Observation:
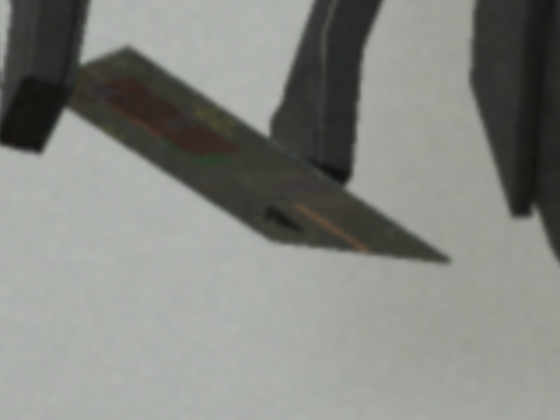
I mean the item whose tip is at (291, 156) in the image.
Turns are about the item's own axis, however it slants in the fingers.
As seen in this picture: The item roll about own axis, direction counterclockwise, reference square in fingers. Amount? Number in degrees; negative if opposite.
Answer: -17
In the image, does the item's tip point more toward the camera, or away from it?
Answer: Toward
